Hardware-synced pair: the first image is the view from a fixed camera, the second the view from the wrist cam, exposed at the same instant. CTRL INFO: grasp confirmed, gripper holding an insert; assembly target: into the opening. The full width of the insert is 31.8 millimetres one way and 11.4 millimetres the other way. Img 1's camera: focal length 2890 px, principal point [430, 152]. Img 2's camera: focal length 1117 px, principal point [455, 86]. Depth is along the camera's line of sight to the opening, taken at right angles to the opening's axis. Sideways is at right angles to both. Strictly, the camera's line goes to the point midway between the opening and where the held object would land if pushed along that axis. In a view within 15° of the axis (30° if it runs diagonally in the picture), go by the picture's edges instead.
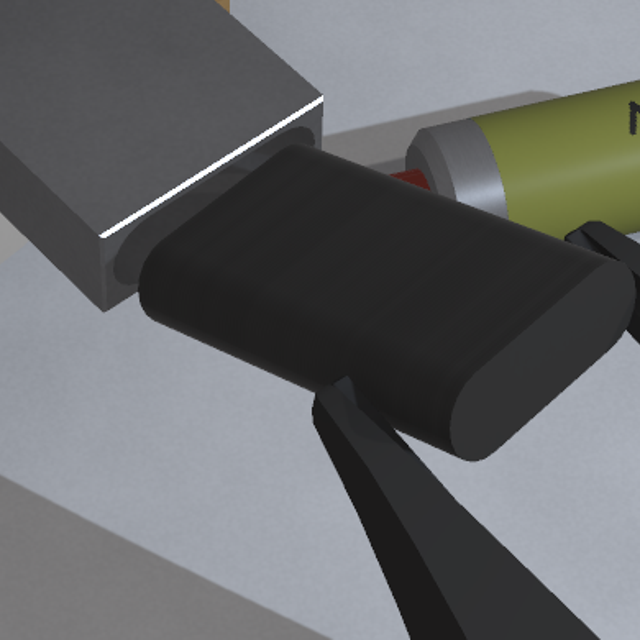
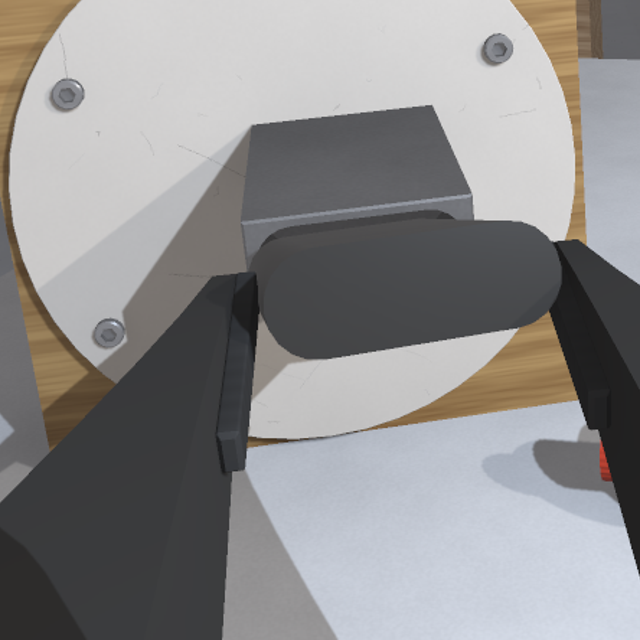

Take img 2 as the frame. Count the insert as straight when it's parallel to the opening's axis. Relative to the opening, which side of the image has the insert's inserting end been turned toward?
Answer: Left
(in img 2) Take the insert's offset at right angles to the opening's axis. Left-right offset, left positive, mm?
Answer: 1 mm
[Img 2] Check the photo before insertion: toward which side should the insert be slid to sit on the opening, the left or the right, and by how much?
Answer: The right, 1 mm
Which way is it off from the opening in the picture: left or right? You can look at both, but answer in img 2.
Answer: Left
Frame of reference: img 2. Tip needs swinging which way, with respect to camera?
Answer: Toward the camera.
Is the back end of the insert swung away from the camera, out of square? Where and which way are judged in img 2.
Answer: No
